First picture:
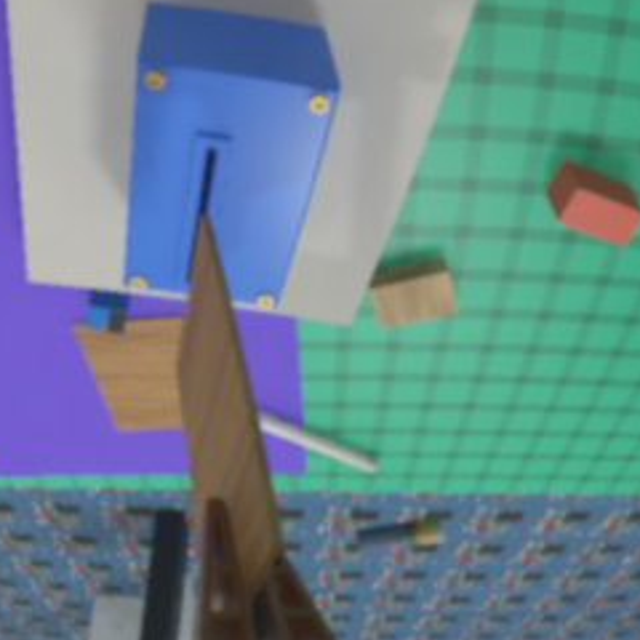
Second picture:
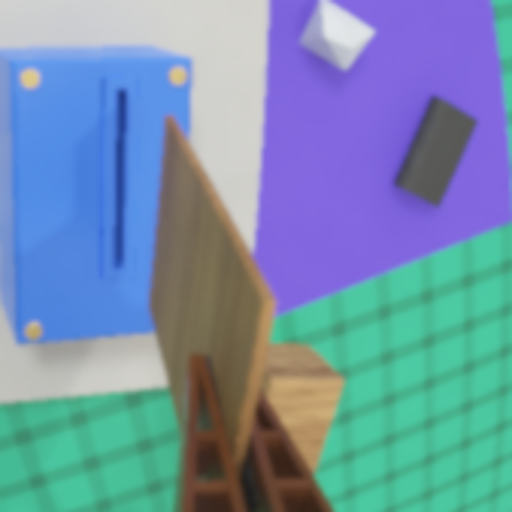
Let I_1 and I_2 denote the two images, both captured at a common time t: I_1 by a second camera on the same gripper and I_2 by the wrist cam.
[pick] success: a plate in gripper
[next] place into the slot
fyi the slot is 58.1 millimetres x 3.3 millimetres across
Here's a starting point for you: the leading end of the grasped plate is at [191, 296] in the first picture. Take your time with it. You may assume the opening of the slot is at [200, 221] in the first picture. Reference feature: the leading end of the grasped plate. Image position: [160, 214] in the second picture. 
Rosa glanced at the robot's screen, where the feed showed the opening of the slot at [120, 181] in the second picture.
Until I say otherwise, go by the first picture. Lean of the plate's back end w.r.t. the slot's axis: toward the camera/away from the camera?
toward

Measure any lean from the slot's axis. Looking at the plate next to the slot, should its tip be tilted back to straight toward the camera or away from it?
Its tip should be tilted back toward the camera.

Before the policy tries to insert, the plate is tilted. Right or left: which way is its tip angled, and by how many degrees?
Left, 10 degrees

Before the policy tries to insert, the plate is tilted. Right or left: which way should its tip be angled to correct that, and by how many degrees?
Right, 10 degrees
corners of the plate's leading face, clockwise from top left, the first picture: [200, 214], [209, 215], [181, 365], [175, 365]
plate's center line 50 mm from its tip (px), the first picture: [215, 431]
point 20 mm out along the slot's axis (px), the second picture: [139, 198]
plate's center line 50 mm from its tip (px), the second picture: [193, 306]
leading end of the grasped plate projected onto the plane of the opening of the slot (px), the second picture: [125, 182]
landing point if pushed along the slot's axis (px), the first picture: [196, 220]

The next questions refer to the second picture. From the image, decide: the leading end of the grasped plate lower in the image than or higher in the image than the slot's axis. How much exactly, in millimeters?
lower, 0.4 mm

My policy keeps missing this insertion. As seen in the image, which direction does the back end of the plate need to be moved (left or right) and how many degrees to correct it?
Right, 9 degrees
